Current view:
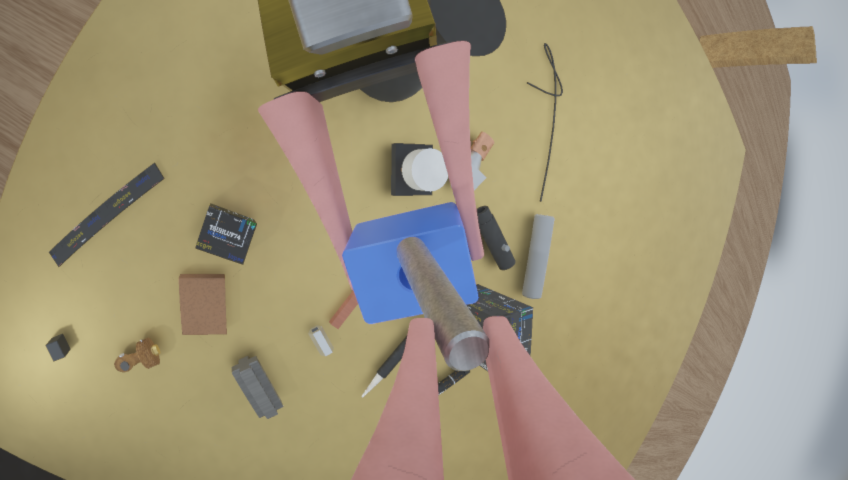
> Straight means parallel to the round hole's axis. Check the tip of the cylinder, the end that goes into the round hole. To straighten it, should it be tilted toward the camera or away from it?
Toward the camera
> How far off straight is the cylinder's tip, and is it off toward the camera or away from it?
2°, away from the camera
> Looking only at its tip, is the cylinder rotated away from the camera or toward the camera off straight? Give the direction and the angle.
Away from the camera, 2°
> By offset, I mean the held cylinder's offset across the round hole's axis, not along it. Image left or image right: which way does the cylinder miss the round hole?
Image left
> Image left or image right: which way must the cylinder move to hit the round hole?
Image right
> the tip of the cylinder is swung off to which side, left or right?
left
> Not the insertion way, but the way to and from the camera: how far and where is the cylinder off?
13.1 mm too close to the camera
